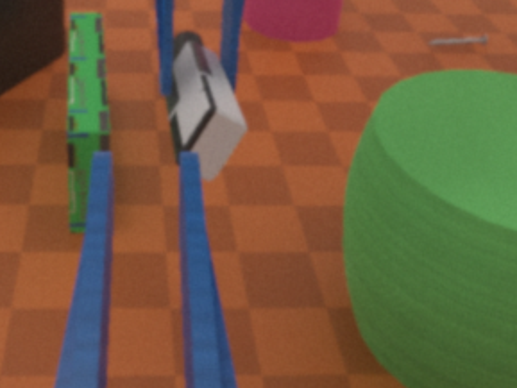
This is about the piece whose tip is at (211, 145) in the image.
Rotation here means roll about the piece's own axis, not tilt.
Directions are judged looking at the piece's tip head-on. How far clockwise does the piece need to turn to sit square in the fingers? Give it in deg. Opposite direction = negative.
-29
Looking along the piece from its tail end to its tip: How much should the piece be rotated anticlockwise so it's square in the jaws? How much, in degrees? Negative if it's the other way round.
-29
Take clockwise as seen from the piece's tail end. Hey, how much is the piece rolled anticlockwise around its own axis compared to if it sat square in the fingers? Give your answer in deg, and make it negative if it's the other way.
29
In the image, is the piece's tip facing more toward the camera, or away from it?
toward
